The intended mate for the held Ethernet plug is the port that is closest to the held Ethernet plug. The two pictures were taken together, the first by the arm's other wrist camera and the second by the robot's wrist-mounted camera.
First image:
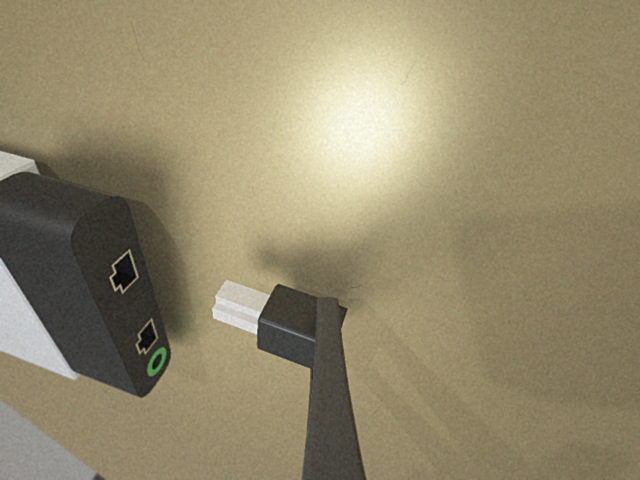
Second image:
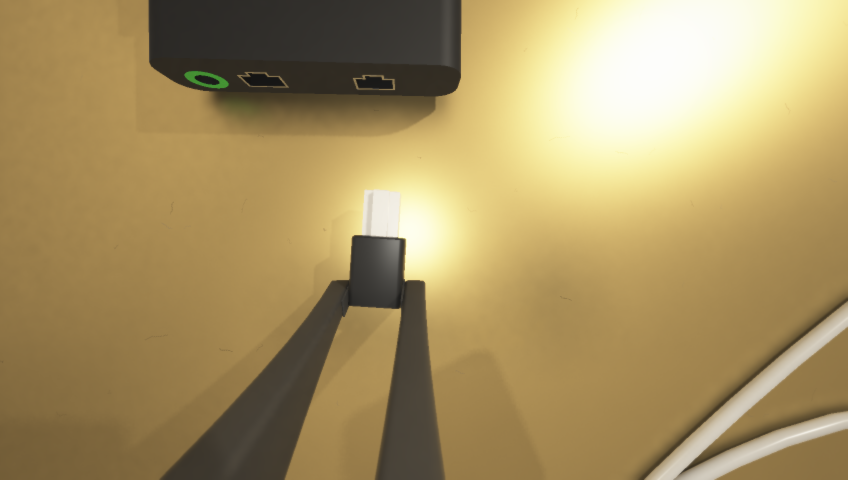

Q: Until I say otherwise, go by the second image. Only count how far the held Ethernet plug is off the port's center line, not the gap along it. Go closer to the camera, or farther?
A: Farther.
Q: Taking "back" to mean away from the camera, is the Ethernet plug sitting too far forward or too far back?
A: too far forward
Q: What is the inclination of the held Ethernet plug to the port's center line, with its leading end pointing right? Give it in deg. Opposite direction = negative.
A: 4
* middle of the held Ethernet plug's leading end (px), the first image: x=221, y=299
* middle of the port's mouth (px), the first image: x=125, y=271
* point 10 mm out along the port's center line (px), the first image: x=151, y=279
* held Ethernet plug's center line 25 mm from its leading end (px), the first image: x=297, y=326
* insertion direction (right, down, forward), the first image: [-0.95, -0.25, 0.19]
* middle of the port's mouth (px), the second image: x=374, y=84
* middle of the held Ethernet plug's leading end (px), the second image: x=383, y=191
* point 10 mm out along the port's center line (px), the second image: x=374, y=114
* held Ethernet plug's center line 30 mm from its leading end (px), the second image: x=378, y=280
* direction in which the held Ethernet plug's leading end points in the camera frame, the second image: [0.06, -1.00, -0.02]
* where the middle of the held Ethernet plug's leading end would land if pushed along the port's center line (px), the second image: x=383, y=82
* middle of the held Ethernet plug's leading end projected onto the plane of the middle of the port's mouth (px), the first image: x=121, y=267
